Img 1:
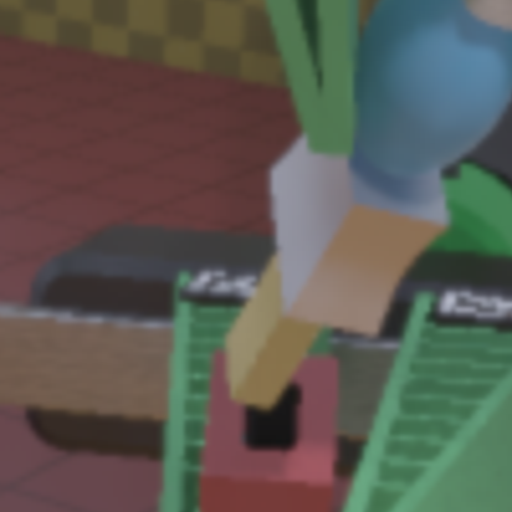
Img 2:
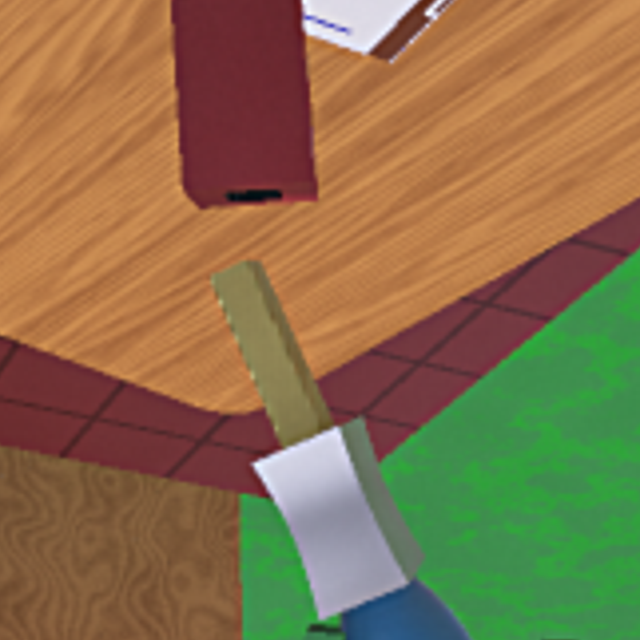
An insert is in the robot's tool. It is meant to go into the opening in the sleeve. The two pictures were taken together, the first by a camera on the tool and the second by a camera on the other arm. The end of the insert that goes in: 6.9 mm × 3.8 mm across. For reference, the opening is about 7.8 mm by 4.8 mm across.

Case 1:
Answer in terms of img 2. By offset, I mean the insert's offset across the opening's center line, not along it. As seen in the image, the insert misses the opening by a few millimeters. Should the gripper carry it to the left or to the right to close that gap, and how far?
To the right, 2.0 mm

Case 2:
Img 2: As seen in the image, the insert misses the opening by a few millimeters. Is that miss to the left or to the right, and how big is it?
To the left, 2.0 mm

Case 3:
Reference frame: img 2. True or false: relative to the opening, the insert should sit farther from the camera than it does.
False

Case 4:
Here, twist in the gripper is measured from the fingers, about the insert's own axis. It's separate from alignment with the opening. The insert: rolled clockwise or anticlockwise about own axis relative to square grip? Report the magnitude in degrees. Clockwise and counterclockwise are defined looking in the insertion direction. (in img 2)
8° anticlockwise

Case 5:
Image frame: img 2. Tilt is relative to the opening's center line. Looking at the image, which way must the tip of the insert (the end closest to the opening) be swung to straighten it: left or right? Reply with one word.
right

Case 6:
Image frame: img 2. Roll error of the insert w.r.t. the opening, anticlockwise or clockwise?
anticlockwise

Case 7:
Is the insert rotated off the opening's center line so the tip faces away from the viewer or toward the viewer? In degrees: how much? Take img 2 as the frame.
2° away

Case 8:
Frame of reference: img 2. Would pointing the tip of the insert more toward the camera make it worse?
No
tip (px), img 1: (248, 372)
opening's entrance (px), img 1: (271, 414)
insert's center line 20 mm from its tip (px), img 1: (346, 211)
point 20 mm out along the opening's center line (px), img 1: (280, 247)
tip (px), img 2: (235, 269)
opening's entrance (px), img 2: (253, 195)
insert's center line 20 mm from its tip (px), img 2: (334, 492)
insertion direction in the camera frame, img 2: [-0.05, -0.97, 0.22]
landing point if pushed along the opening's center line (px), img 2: (230, 198)
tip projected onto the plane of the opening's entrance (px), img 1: (246, 421)
